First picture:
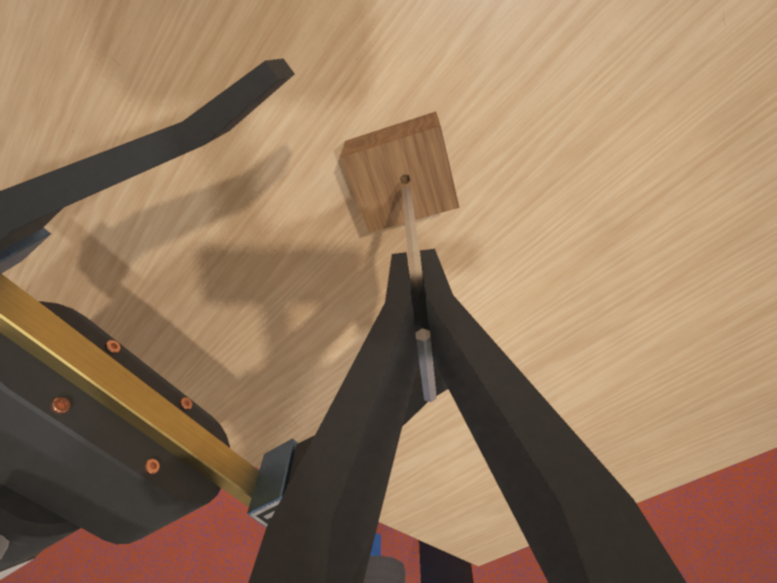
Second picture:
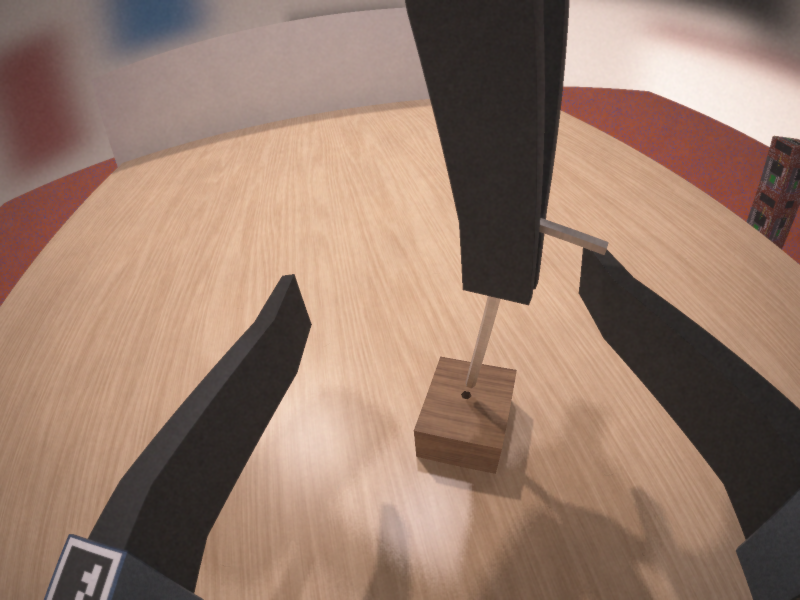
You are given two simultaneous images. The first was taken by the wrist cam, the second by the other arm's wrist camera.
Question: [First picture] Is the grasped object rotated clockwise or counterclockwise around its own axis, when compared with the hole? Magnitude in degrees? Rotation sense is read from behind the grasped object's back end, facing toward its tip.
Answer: clockwise, 10°

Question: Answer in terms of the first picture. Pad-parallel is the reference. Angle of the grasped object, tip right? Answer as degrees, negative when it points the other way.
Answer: 0

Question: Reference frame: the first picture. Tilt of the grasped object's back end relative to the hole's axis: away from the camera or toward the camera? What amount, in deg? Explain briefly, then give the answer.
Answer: If it were straight, the grasped object would be seen about 23° from end-on
It's seen about 30° from end-on
Its back end leans 30 - 23 = 7° away from the camera, so its tip points toward the camera
Answer: away, 7°

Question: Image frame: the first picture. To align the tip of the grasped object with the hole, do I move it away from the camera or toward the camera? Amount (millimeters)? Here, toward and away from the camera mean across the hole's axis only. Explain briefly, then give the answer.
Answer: The first picture: tip at [406, 189], hole at [405, 179]
The second picture: tip at [470, 384], hole at [466, 395]
Let g be the gap along the axis, d the offset away from the first picture's camera, and s the offset to the right in the first picture
s ≈ 0.2 mm
In the first picture it looks 3.8 mm out along the axis: 0.37 g + 0.93 d = 3.8
In the second picture it looks 4.1 mm out along the axis: 0.6 g - 0.29 d + 0.74 s = 4.1
Solving: g = 7.2 mm, d = 1.2 mm
Answer: toward, 1.2 mm

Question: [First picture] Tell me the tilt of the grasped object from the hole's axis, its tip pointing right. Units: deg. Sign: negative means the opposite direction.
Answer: -1
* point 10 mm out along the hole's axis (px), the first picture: [405, 189]
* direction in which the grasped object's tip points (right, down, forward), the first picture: [-0.02, -0.69, 0.72]
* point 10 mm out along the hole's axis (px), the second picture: [467, 379]
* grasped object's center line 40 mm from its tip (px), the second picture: [491, 307]
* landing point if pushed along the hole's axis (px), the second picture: [469, 395]
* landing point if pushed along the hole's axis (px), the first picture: [405, 182]

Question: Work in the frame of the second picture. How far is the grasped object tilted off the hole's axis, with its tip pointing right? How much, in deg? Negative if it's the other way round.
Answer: -7

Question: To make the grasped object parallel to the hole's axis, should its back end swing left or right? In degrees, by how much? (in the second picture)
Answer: left, 7°
